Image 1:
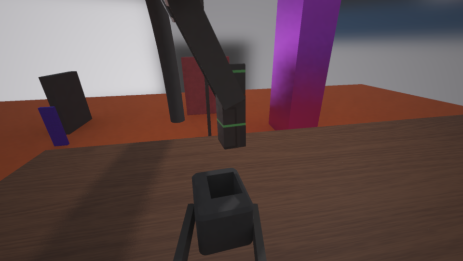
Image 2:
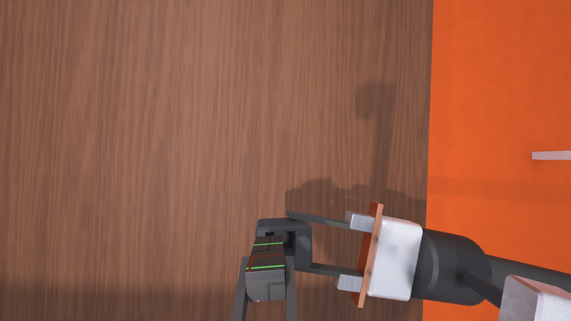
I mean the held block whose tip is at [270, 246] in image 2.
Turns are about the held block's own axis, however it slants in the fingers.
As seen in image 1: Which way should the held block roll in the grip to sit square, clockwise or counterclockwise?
Clockwise
